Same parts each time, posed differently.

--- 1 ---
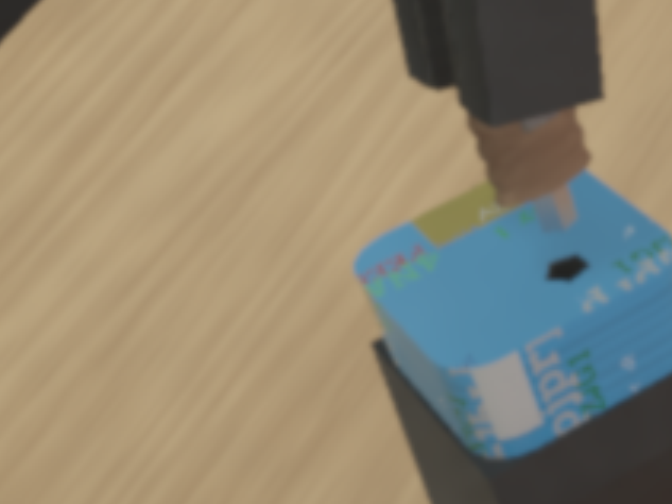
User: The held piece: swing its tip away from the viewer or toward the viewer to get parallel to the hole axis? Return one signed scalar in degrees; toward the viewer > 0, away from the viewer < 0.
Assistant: -5
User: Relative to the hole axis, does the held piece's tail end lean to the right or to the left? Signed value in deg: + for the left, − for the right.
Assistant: 2
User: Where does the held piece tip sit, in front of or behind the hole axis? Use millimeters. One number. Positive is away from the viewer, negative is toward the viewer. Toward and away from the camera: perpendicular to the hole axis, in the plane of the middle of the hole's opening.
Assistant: -2.4
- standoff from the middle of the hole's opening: 7.3 mm

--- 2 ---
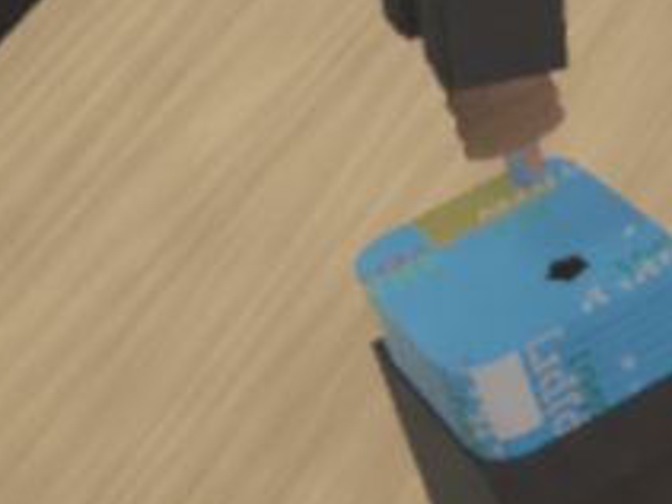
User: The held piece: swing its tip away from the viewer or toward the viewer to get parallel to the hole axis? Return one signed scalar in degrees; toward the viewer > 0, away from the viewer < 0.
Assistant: -2
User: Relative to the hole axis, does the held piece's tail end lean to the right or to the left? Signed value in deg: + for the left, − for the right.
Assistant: 1
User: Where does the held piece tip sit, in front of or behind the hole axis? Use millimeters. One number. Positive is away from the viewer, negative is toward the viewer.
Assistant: 3.1
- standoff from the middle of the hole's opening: 10.5 mm

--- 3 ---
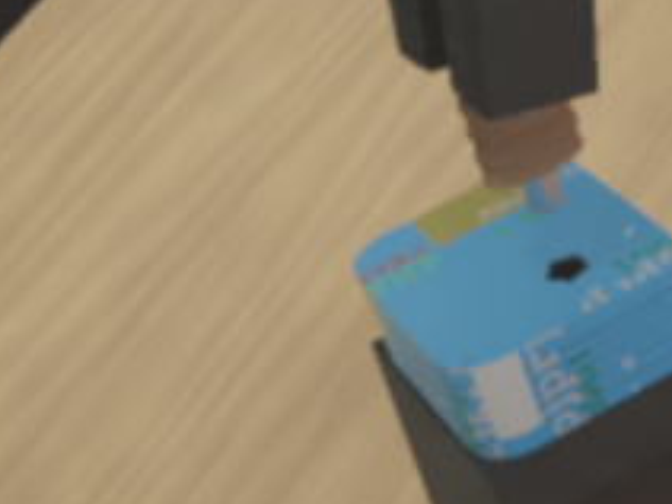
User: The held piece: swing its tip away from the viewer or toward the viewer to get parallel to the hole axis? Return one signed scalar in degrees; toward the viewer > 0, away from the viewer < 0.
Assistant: 0
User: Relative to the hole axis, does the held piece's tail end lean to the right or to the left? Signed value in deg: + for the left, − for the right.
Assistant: 0
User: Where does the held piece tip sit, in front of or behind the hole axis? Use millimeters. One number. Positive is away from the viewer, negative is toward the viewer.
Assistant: 0.0
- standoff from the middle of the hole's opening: 8.5 mm

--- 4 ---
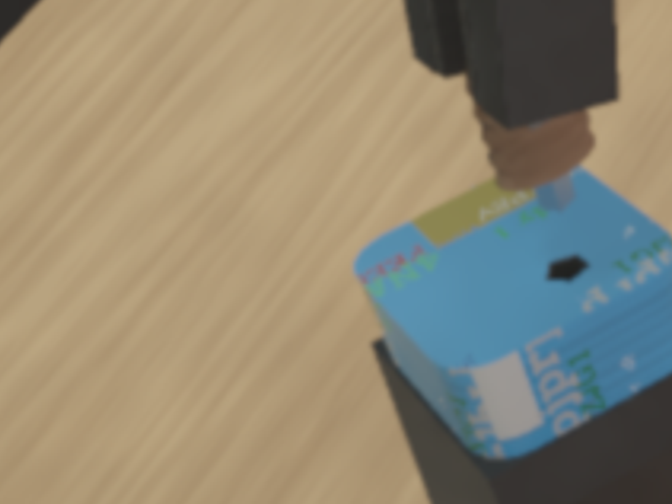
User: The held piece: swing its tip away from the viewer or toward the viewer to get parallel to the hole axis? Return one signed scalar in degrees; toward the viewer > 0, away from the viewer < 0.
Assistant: 8
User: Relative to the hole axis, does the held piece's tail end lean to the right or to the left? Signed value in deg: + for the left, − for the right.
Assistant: -1
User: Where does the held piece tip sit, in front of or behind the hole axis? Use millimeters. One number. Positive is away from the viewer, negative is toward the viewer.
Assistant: 0.9
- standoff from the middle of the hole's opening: 8.2 mm
